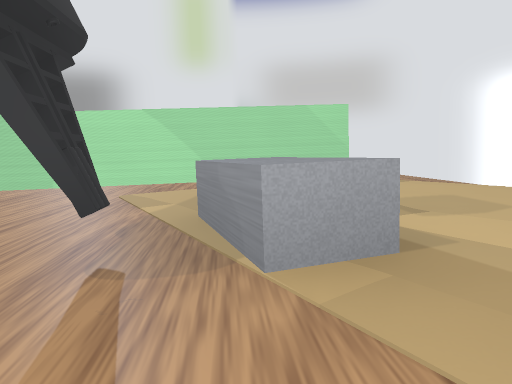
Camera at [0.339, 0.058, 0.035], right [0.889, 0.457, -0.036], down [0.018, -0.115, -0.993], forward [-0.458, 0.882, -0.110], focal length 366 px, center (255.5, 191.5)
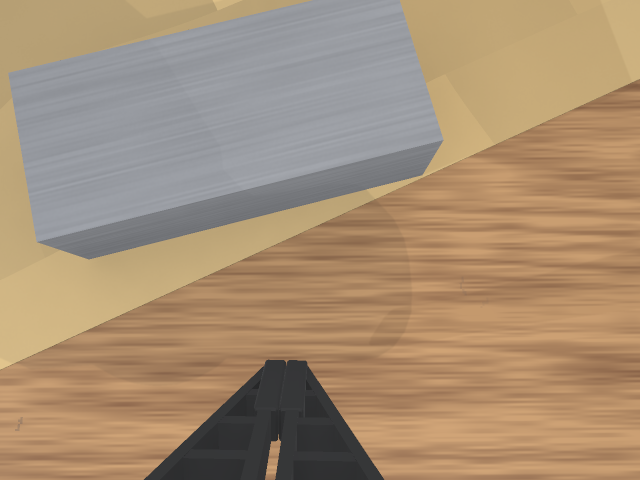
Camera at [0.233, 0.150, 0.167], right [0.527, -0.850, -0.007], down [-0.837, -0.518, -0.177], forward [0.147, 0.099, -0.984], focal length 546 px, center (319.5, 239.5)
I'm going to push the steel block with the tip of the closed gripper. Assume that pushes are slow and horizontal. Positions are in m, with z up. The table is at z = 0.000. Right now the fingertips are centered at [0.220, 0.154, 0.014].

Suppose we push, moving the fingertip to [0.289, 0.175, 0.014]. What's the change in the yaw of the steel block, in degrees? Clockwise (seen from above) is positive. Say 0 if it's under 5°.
-19

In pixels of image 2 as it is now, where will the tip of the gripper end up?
[351, 129]

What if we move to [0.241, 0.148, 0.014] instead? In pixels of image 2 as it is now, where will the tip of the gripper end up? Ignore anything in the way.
[344, 316]
